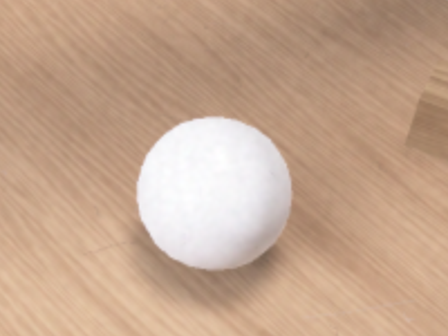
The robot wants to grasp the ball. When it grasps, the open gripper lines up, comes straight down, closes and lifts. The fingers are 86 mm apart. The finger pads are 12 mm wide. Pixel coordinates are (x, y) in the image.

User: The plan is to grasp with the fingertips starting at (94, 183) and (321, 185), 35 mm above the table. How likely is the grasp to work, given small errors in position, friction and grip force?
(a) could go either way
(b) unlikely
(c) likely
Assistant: c
